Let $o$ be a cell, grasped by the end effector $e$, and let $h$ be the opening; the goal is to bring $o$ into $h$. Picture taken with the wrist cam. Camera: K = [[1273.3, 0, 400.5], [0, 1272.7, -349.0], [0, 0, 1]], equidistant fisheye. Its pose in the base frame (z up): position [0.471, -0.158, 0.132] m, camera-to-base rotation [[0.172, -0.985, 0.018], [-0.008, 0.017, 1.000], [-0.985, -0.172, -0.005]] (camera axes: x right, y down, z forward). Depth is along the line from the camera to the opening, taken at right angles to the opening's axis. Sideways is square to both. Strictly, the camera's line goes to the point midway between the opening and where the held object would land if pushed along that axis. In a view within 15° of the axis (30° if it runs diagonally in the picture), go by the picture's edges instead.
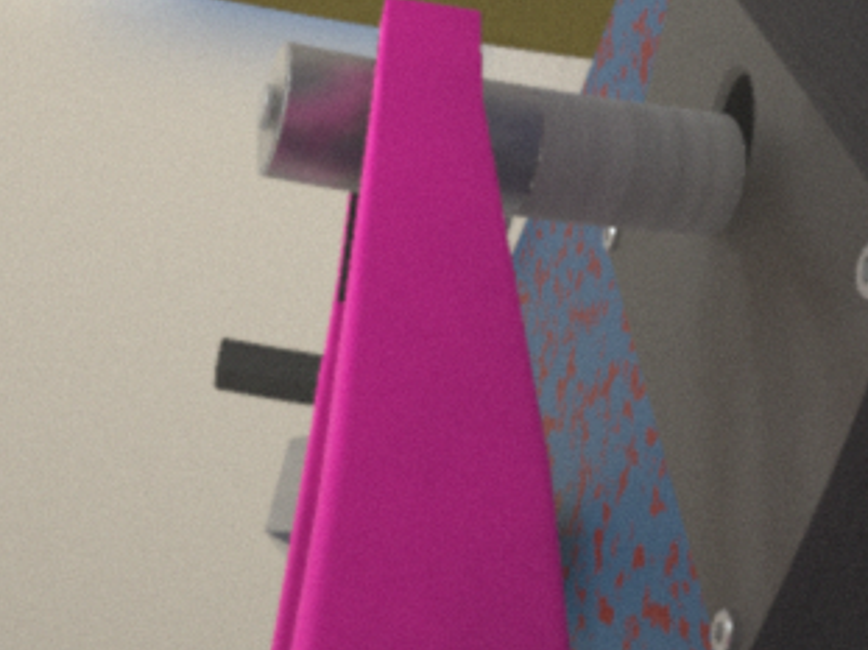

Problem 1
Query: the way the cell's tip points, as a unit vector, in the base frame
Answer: [-0.08, 0.17, -0.98]

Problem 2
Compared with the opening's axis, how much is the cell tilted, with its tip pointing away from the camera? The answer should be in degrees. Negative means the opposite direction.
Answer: 11

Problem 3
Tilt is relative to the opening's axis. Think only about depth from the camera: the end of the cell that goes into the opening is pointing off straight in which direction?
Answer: Away from the camera

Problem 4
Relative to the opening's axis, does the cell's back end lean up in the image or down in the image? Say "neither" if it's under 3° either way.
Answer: neither

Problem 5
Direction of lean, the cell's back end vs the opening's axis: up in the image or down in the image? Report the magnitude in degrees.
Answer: up, 1°

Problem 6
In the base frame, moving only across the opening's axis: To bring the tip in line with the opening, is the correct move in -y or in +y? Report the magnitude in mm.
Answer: +y, 3 mm

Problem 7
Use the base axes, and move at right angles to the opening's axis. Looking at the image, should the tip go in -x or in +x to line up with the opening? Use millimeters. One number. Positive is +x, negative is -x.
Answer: 5
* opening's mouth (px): (729, 135)
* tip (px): (715, 175)
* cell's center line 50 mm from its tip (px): (381, 128)
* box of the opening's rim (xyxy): [708, 72, 751, 197]
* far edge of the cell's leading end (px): (687, 171)
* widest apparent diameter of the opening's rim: 127 px
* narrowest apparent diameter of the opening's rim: 40 px
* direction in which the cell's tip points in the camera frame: [0.95, 0.25, 0.17]
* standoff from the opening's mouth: 2 mm
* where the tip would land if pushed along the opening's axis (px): (726, 176)
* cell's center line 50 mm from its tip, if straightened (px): (371, 131)
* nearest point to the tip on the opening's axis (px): (718, 134)
